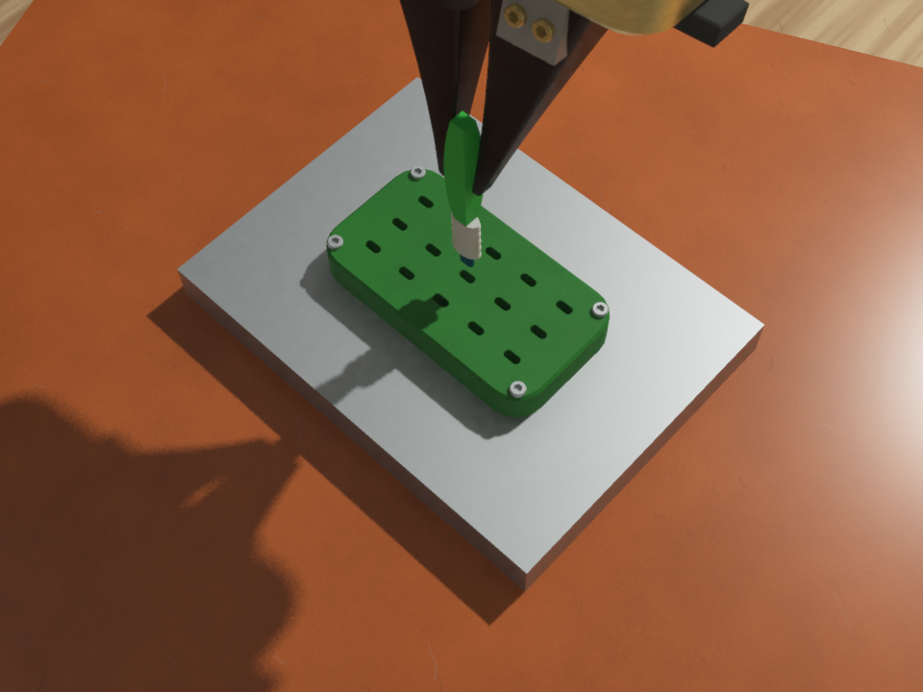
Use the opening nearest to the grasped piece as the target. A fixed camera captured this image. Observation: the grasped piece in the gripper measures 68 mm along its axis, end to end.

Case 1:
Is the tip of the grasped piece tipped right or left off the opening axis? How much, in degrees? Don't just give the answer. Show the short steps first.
Tip at (467, 262)
50 mm back along its center line: (464, 163)
If it were straight, that would be at (465, 163)
The difference has a component of 1.1 px left
At about 3.51 px/mm, that's 1.1 / 3.51 = 0.3 mm
Its top leans asin(0.3 / 50) = 0° that way
So: 0°
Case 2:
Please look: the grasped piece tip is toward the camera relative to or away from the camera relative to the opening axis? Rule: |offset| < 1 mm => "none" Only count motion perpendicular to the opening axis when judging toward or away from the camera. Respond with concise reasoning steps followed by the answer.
Tip at (467, 262), opening at (467, 276)
Gap along the axis ≈ 11.3 mm
Pushed straight in, it lands at (467, 281)
Its miss has a component of 4.9 px toward the camera
Scale that way ≈ 2.56 px/mm
Offset = 4.9 / 2.56 = 1.9 mm
So: Toward
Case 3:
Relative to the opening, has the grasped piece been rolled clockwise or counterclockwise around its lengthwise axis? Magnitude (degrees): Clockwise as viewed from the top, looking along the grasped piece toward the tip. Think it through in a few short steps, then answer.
Across its tip, its midline runs from (460, 257) to (473, 266)
Matched to the opening, that would run from (460, 257) to (473, 266)
So it's rolled about 0°
So: 0°
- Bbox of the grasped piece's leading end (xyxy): [459, 256, 474, 267]
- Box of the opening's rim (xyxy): [459, 270, 475, 282]
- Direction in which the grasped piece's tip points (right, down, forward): [0.02, 0.51, 0.86]
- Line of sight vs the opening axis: 33°
